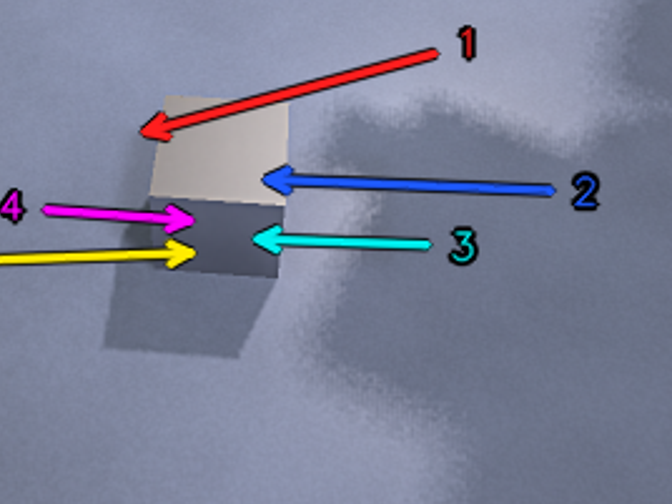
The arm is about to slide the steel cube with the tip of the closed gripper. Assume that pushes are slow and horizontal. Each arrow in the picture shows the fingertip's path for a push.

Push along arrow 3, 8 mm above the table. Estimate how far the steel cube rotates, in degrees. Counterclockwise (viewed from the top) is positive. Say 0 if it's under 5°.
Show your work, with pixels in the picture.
The push goes from [426, 244] to [257, 239].
In the picture, it goes mostly left.
The center of mass is at [221, 186]. Projected to the push's height, it's at [221, 198].
The push's line passes below the center of mass.
Pushing left, below the center of mass, turns it clockwise.
Answer: -23
